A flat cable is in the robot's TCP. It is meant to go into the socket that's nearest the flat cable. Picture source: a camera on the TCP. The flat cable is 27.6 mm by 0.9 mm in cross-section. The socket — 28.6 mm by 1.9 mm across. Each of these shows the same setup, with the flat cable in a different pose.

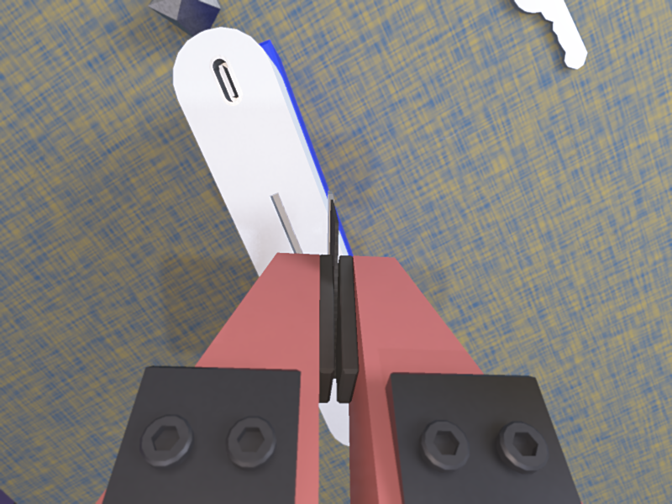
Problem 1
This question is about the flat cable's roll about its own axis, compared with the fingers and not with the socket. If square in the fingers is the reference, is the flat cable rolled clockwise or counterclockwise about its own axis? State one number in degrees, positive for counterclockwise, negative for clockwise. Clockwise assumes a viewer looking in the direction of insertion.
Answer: 2
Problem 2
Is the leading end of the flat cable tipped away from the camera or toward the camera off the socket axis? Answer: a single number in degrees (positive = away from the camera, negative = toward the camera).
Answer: 0
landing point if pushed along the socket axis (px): x=327, y=240
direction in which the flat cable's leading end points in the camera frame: [-0.04, -0.33, 0.94]

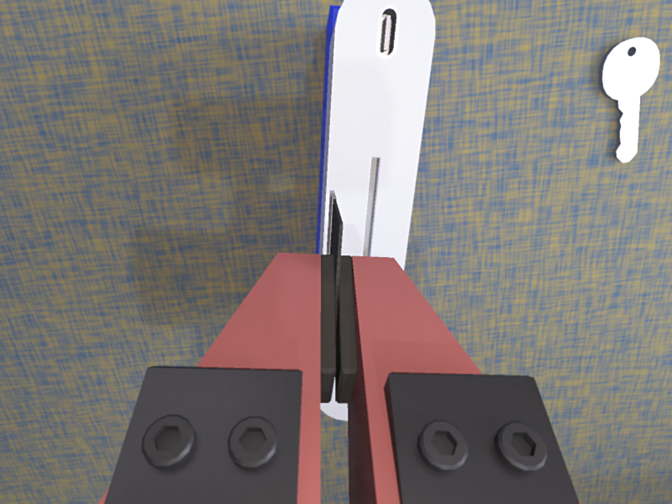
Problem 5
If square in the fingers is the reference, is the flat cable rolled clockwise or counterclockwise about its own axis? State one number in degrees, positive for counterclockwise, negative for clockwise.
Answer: 0
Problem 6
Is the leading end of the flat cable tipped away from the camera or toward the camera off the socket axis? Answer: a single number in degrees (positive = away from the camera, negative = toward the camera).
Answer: 2
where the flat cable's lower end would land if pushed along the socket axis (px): x=327, y=233
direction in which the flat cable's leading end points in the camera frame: [-0.05, -0.34, 0.94]

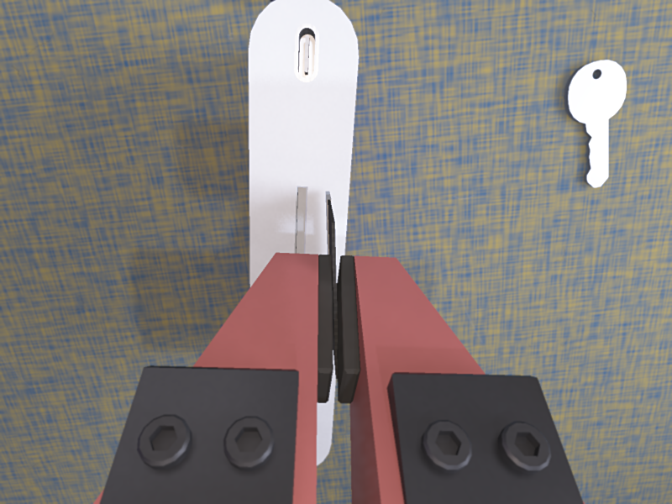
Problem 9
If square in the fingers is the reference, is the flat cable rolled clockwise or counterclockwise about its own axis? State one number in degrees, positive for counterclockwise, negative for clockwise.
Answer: 5
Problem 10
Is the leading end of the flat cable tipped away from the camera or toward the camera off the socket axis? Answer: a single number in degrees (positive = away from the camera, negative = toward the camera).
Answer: 0
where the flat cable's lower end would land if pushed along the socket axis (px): x=329, y=250
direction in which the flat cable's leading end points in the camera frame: [-0.04, -0.32, 0.94]

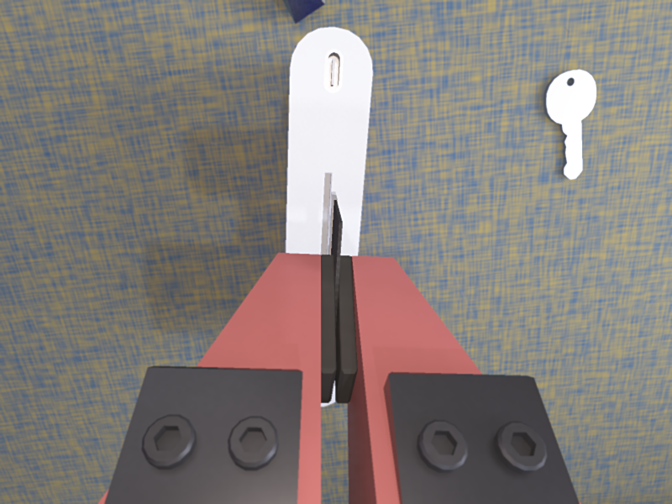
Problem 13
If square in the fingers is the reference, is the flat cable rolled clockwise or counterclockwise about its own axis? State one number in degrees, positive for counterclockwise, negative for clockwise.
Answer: 0
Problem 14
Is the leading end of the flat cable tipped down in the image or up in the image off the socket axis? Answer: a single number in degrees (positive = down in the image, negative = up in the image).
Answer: 0
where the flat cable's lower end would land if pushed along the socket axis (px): x=326, y=221
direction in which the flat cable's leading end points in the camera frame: [-0.04, -0.32, 0.95]

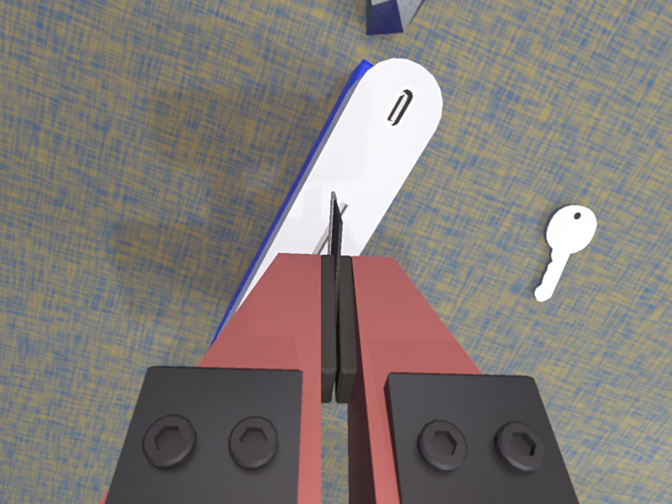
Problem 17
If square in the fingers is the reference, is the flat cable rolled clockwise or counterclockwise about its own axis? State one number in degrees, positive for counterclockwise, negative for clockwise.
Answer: 0
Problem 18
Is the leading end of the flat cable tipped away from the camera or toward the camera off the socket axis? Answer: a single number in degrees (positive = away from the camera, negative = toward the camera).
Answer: 0
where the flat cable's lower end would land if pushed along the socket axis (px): x=327, y=233
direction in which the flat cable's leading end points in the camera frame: [-0.04, -0.32, 0.94]
